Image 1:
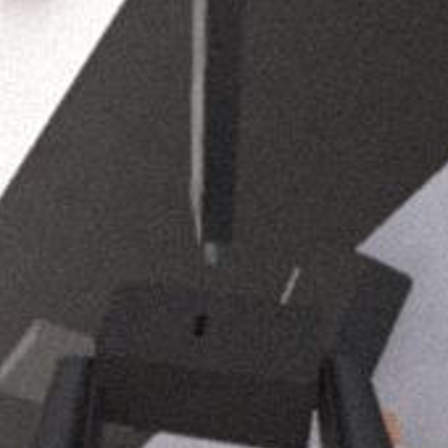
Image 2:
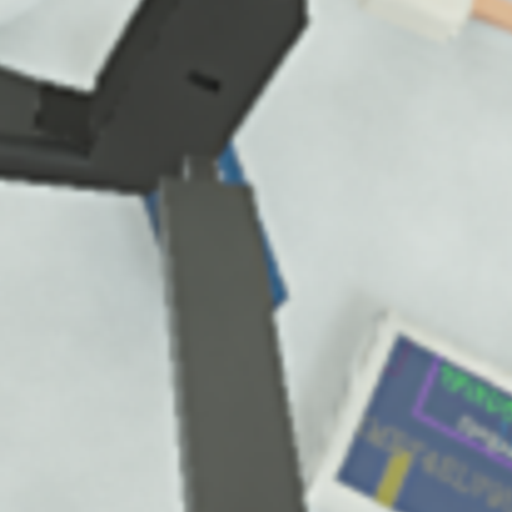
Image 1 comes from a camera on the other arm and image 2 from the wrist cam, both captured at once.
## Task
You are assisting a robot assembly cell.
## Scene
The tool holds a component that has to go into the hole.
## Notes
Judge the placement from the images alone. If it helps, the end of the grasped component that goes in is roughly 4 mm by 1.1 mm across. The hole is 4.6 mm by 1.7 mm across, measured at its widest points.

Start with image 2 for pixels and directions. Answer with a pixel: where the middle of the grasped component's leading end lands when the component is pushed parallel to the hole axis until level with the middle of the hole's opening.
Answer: (199, 90)

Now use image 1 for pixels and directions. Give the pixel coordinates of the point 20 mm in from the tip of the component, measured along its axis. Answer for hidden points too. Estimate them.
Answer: (214, 121)

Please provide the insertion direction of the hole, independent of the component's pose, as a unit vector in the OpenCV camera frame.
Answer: [-0.01, 0.80, 0.60]

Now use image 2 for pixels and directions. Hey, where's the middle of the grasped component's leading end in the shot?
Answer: (200, 161)

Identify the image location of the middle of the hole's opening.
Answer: (204, 82)

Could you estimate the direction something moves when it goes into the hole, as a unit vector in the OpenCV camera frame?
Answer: [-0.05, -0.64, 0.77]

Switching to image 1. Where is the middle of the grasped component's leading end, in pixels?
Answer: (210, 255)

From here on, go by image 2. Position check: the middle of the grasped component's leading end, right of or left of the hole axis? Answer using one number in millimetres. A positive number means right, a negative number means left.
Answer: -0.6

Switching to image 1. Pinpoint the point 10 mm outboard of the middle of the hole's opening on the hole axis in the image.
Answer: (200, 274)

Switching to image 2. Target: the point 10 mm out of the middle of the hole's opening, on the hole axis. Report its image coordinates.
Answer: (205, 132)

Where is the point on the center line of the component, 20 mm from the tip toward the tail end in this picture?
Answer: (216, 287)

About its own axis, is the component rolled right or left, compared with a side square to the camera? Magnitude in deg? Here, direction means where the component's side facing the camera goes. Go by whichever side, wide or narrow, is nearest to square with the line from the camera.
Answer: Can't tell exactly from this view: somewhere between 11° left and 30° right. A closer look or another angle would help.

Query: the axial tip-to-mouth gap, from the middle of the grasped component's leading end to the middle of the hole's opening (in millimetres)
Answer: 13.7

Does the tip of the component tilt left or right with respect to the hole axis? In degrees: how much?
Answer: 4° left

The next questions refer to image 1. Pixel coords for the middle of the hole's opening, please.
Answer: (200, 325)

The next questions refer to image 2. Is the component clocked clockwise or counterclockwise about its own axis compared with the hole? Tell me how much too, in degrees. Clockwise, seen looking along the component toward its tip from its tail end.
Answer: Unclear from this view: probably between 6° counterclockwise and 35° counterclockwise. A closer look or another angle would help.

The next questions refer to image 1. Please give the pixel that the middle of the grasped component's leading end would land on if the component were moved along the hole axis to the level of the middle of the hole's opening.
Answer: (209, 326)

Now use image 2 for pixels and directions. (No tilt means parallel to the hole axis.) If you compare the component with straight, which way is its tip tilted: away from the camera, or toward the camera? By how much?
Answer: Toward the camera, 2 degrees

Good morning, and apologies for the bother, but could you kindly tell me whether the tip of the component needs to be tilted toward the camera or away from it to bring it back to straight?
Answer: Away

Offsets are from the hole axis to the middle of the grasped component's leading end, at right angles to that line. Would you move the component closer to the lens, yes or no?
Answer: Yes
